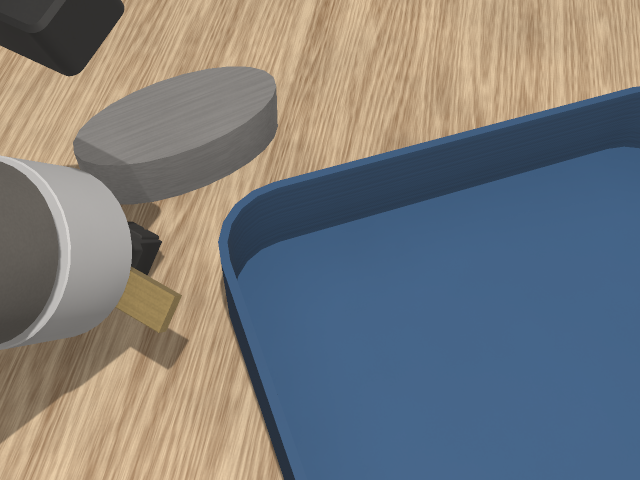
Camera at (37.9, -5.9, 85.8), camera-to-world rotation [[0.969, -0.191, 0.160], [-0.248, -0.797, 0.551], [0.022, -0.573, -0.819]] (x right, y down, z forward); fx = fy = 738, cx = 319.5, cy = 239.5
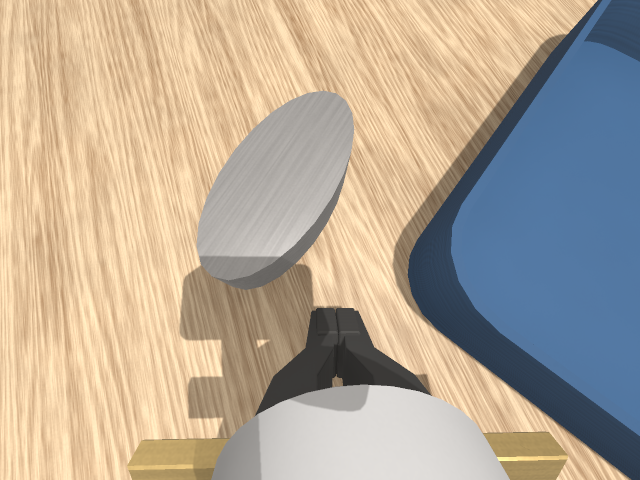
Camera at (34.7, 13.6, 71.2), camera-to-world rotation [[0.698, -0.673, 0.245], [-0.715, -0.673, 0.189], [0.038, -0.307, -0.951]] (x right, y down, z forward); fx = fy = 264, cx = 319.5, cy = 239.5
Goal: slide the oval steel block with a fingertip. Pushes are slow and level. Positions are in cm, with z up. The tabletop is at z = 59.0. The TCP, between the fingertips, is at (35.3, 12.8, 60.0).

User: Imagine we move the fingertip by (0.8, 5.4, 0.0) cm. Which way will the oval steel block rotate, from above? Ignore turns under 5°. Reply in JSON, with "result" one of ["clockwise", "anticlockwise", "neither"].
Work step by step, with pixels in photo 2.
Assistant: The push goes from (334, 329) to (259, 227).
In photo 2, it goes mostly up.
The center of mass is at (285, 189).
The push's line passes left of the center of mass.
Pushing up, left of the center of mass, turns it clockwise.
Answer: {"result": "clockwise"}

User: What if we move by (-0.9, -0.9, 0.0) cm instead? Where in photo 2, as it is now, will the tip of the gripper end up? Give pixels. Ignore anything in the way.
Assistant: (334, 364)

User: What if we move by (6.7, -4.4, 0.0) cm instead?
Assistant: (512, 288)

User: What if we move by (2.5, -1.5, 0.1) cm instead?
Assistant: (401, 310)

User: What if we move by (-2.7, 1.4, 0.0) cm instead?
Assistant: (259, 354)
